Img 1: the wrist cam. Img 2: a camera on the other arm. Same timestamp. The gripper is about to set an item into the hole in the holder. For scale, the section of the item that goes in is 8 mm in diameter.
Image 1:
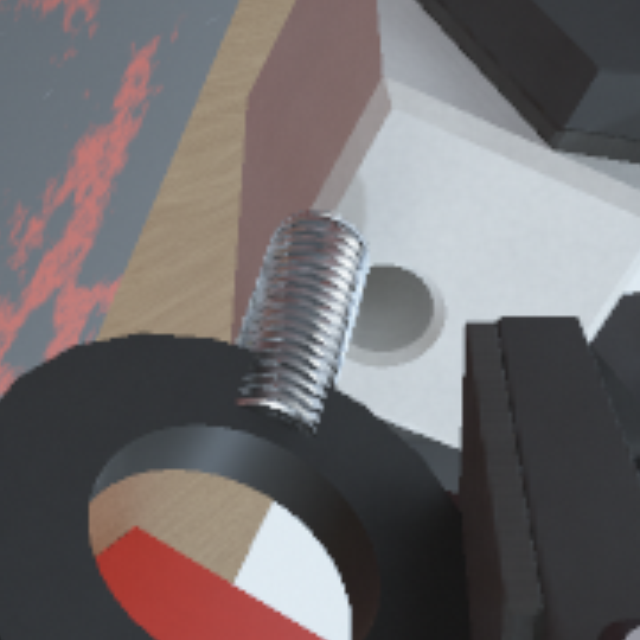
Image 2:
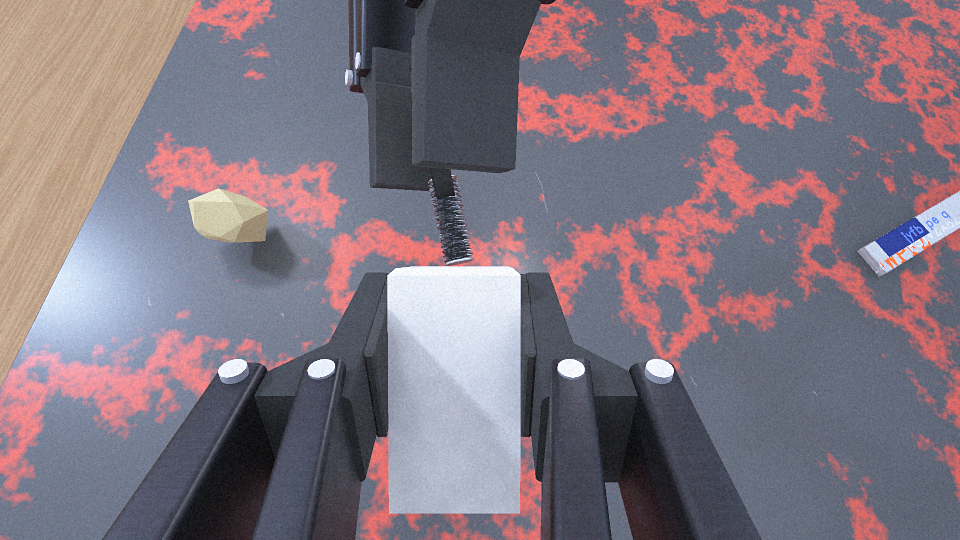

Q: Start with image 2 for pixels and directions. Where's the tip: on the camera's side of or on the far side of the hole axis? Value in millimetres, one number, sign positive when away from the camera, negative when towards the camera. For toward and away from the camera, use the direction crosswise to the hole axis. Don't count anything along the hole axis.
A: 7
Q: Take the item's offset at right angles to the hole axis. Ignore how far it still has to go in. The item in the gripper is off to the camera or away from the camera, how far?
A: Away from the camera, 7 mm.
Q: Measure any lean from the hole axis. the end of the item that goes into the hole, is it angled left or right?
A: right
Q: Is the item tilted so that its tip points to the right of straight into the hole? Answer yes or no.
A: yes
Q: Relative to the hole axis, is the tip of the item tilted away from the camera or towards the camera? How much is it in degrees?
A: Towards, 7°
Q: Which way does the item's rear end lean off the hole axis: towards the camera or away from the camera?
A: Away
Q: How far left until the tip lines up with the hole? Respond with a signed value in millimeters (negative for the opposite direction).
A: 4
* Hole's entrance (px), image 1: [383, 315]
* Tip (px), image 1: [321, 248]
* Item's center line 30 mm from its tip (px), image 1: [238, 521]
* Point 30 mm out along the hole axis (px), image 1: [399, 551]
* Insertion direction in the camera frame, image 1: [0.00, -0.55, 0.84]
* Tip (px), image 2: [459, 262]
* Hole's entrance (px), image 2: [441, 267]
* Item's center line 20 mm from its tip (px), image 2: [444, 188]
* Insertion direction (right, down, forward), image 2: [0.00, 1.00, 0.03]
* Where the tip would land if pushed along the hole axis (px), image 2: [459, 266]
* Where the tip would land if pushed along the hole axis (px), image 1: [321, 242]
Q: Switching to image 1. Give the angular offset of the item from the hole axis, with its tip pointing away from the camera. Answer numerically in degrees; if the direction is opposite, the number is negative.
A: -7
